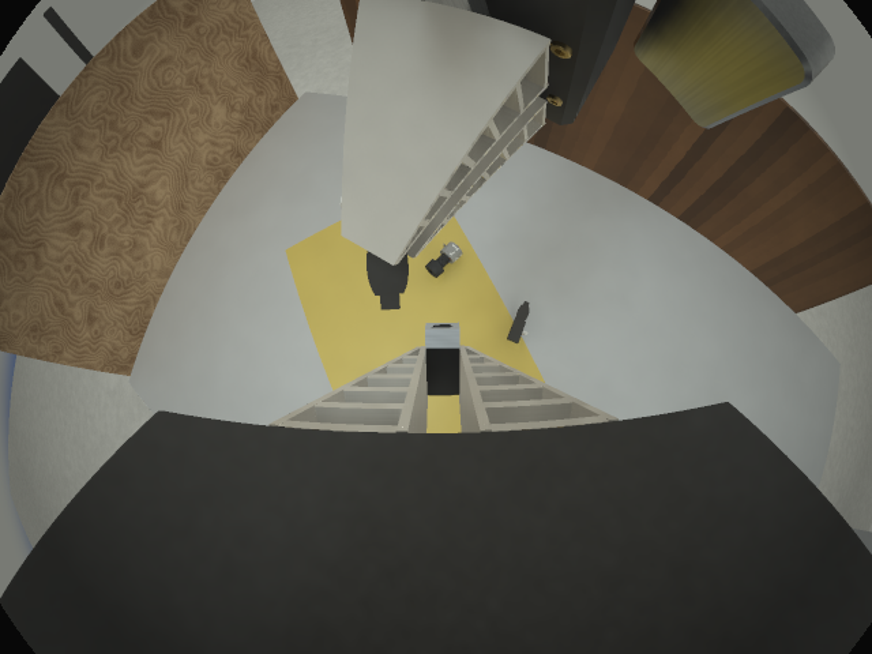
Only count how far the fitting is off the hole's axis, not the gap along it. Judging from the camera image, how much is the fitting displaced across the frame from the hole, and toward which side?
16.1 mm toward the left
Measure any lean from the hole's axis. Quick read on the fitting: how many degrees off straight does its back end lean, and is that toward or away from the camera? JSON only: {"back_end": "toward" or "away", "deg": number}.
{"back_end": "toward", "deg": 7}
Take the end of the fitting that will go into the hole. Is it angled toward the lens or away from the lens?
Away from the lens
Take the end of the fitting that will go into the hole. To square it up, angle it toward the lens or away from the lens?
Toward the lens
